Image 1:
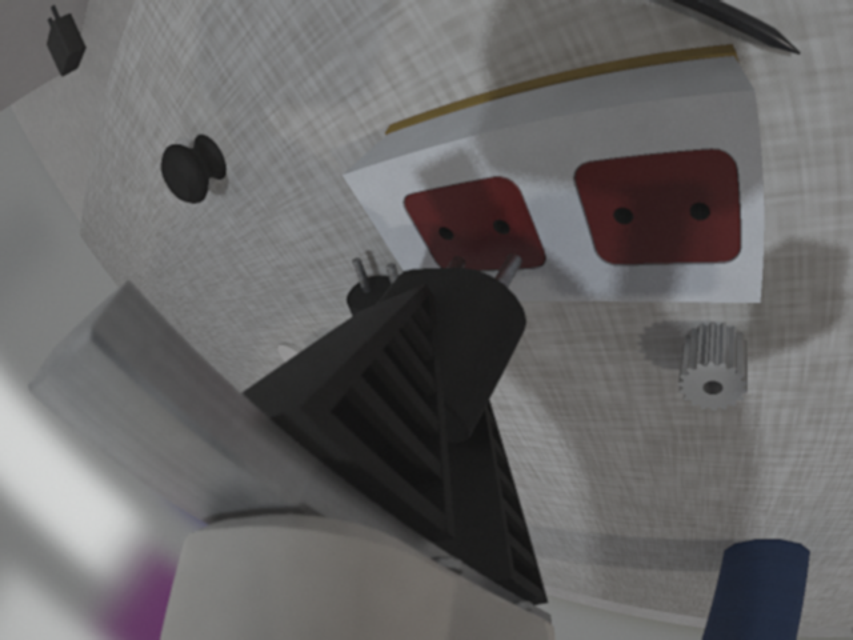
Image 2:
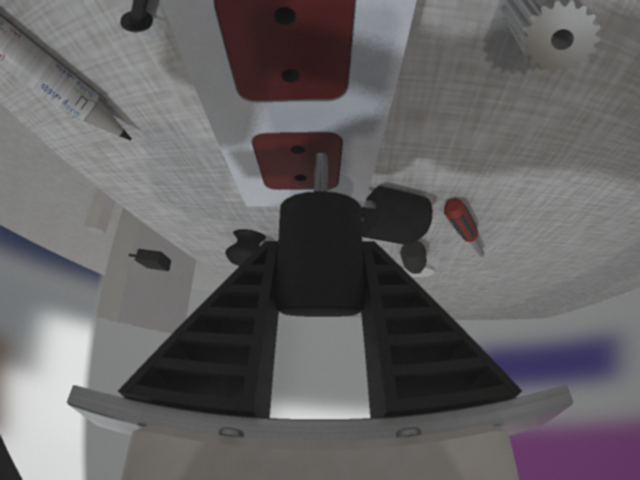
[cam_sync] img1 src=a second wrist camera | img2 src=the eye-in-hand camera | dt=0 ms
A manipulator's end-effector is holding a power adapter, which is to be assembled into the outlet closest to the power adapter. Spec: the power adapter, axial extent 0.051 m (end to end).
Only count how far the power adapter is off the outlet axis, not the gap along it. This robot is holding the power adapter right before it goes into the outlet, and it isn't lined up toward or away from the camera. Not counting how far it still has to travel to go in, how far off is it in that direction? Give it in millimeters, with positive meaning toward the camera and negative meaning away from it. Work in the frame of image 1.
-4 mm
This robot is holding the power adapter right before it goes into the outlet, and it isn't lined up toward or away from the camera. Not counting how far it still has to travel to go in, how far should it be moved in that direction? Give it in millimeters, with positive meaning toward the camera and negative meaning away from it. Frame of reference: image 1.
+4 mm
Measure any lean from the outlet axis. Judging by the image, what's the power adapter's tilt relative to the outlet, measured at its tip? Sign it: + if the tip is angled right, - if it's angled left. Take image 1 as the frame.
3°
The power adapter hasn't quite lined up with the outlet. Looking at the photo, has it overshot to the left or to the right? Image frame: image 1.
It has overshot to the right.
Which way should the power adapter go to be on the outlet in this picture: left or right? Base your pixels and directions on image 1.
left
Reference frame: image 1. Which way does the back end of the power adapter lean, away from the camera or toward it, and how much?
Away from the camera, 2 degrees.
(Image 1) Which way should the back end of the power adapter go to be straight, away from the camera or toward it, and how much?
Toward the camera, 2 degrees.
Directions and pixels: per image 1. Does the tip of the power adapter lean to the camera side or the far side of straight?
It leans to the camera side, by 2°.
